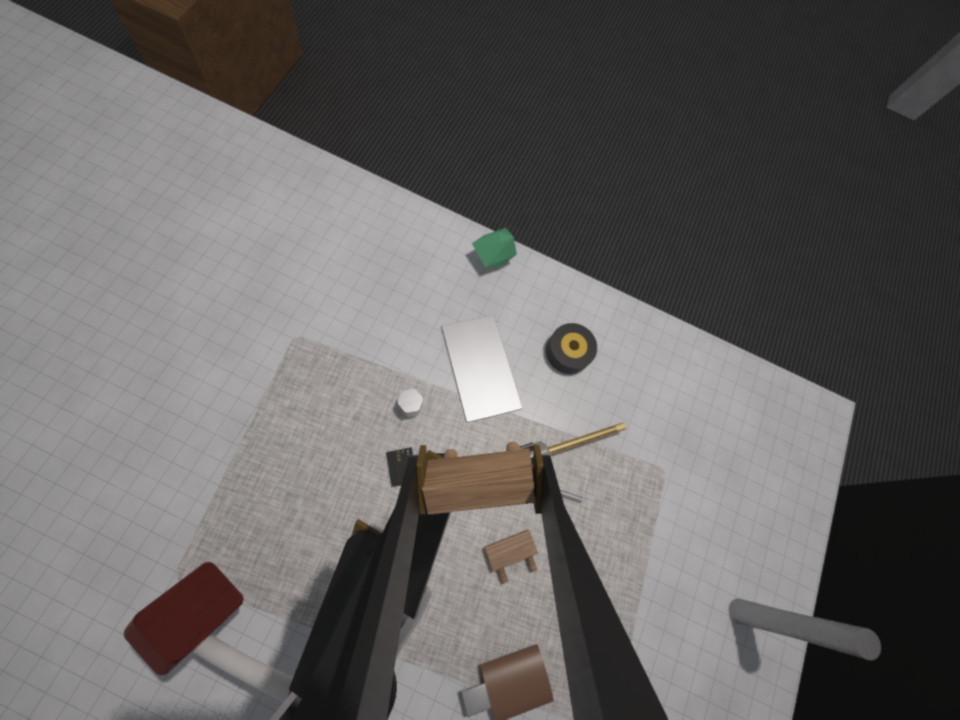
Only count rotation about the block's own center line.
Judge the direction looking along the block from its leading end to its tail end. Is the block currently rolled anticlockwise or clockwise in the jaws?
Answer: clockwise
